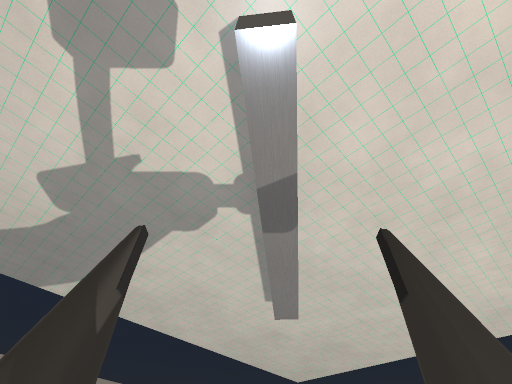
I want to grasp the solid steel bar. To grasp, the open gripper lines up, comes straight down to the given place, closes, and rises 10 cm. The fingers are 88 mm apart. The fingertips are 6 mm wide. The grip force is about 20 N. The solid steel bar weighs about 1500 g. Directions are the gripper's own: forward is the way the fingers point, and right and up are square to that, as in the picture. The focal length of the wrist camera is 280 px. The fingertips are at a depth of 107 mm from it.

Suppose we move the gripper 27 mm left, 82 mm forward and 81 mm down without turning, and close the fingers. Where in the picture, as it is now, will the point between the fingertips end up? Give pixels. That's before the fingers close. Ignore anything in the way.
[227, 216]

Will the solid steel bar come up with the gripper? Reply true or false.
false

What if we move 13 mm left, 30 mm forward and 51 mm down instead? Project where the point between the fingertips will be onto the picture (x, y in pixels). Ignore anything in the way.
[238, 247]

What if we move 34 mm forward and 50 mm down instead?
[261, 242]
